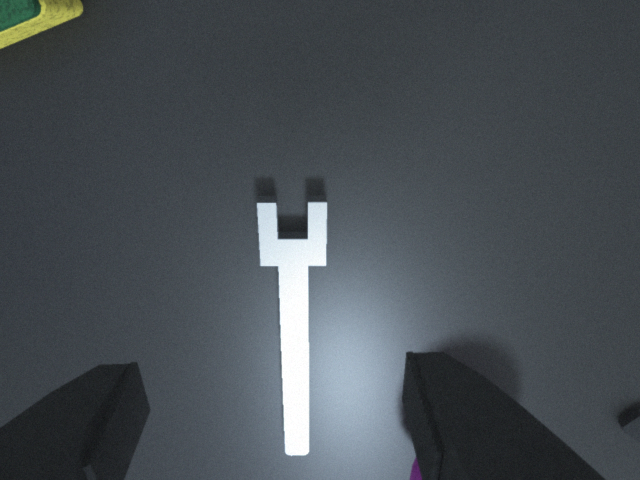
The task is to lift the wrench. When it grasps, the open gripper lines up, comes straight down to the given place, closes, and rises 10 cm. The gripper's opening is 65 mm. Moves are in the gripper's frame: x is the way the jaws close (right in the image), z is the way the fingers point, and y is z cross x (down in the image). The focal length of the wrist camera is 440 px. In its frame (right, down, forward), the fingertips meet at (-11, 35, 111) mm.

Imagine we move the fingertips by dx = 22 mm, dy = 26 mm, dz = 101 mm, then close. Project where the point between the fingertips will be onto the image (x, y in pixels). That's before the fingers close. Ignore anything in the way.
(336, 263)

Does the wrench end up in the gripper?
No
